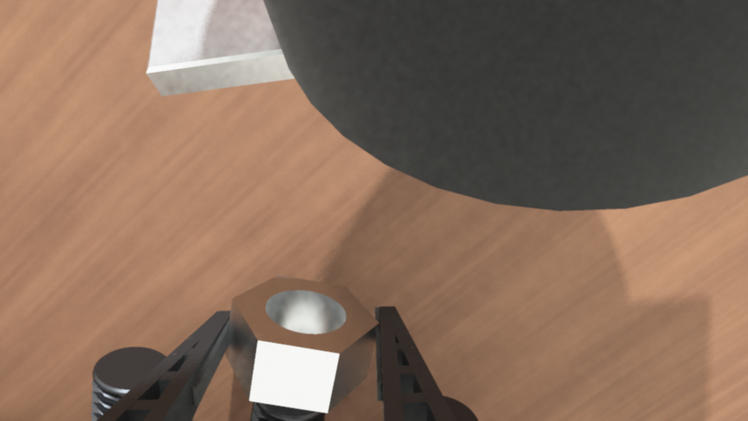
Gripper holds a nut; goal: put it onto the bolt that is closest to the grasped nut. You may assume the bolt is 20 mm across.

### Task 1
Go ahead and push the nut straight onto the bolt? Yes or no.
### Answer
Yes. It's lined up and straight, so guide it straight on.
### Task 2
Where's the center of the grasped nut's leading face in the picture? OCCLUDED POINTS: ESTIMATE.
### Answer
[296, 367]
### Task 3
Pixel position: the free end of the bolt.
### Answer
[292, 392]
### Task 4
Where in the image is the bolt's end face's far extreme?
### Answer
[295, 371]
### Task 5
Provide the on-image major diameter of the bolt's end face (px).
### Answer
69
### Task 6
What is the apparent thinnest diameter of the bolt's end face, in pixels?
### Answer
44
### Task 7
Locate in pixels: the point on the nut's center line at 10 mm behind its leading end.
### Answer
[302, 334]
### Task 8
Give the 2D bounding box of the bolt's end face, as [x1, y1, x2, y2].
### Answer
[257, 371, 326, 416]
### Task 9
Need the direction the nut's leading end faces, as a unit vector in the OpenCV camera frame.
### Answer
[-0.19, 0.91, 0.36]
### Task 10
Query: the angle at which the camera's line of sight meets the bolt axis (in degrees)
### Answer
52
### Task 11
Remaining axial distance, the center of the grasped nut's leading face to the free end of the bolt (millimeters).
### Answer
8 mm
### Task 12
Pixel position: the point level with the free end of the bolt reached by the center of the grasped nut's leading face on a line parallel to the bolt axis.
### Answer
[291, 392]
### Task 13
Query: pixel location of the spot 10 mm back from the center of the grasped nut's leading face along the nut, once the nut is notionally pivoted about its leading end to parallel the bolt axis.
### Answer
[302, 334]
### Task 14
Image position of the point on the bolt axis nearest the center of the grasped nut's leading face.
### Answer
[296, 367]
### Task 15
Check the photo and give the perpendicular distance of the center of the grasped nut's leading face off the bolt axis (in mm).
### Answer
0
